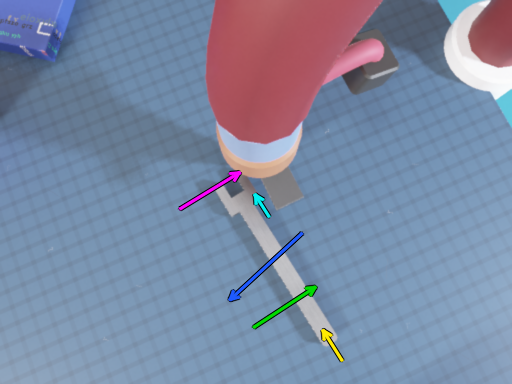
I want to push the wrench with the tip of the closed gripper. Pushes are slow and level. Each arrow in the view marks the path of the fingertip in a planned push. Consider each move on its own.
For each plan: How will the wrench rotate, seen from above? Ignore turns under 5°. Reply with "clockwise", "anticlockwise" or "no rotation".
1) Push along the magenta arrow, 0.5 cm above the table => clockwise
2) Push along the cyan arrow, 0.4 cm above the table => no rotation
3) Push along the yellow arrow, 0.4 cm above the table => no rotation
